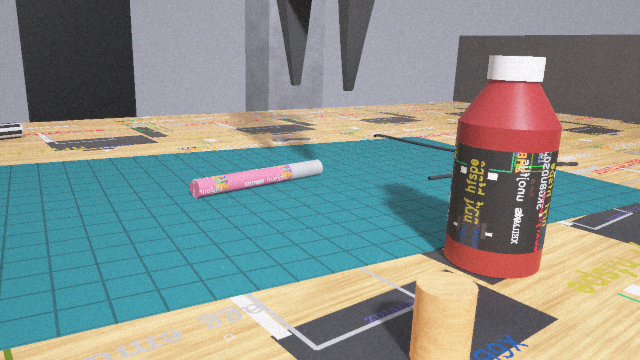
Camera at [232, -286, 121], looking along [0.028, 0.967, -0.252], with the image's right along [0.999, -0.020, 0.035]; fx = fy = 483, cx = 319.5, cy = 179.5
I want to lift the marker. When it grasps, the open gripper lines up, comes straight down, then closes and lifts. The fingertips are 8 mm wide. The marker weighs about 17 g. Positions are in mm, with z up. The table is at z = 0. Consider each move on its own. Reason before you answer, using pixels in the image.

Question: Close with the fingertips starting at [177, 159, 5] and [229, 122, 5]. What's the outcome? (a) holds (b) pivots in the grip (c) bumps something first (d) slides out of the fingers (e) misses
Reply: Open fingertips: [247, 177] and [301, 189]
Their height above the table: 5 mm
Way in: clear.
The fingers overlap it by 11 mm from their tips.
Width at the pads: 16 mm
Once gripped, the pads press on it head-on.
Weight: about 17 g
Center of mass: [262, 177], 3 mm horizontally from the middle of where it's gripped
The pads can hold that.
Answer: a

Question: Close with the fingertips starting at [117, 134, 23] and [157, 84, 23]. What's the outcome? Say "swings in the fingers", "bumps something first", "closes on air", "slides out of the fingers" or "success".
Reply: Open fingertips: [176, 163] and [210, 178]
Their height above the table: 23 mm
Way in: clear.
Between the pads: nothing. They close 7 mm short of it.
Answer: closes on air

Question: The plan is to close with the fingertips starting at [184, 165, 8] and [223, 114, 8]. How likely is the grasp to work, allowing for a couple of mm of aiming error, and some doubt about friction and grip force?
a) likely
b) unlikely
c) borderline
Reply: Open fingertips: [255, 173] and [295, 189]
Their height above the table: 8 mm
Way in: clear.
The fingers overlap it by 8 mm from their tips.
Width at the pads: 15 mm
Once gripped, the pads press on it head-on.
Weight: about 17 g
Center of mass: [262, 177], 1 mm horizontally from the middle of where it's gripped
The pads can hold that.
Answer: a

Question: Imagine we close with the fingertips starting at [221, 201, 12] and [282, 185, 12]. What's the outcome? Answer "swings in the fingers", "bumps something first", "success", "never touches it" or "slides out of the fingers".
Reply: Open fingertips: [295, 162] and [356, 167]
Their height above the table: 12 mm
Way in: clear.
The fingers overlap it by 4 mm from their tips.
They meet a corner or a slope.
That's too steep for friction to hold.
Answer: slides out of the fingers

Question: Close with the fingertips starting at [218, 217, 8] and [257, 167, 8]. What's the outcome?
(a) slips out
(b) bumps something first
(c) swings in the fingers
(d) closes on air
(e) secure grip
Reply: Open fingertips: [293, 163] and [332, 175]
Their height above the table: 8 mm
Way in: clear.
The fingers overlap it by 9 mm from their tips.
Width at the pads: 16 mm
Once gripped, the pads press on it head-on.
Weight: about 17 g
Center of mass: [262, 177], 61 mm horizontally from the middle of where it's gripped
The pads can hold that.
Answer: e
